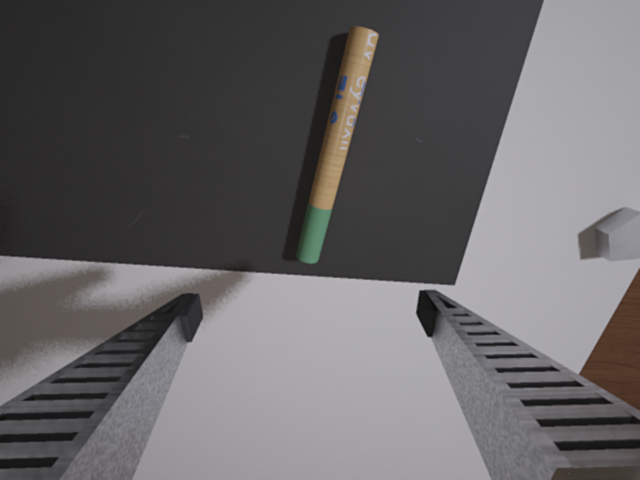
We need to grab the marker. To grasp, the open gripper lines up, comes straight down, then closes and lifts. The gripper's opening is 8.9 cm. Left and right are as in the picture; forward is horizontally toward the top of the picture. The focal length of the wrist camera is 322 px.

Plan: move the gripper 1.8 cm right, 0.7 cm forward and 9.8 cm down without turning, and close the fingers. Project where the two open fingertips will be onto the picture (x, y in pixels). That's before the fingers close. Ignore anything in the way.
(270, 210) and (400, 209)

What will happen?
It's held firmly, and lifts cleanly.

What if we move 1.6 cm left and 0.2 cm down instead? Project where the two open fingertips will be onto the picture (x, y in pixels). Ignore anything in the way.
(164, 302) and (378, 299)

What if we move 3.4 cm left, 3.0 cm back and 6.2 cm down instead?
(183, 286) and (327, 283)

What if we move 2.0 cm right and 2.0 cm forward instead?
(245, 262) and (472, 259)

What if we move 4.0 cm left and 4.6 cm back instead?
(129, 388) and (320, 383)
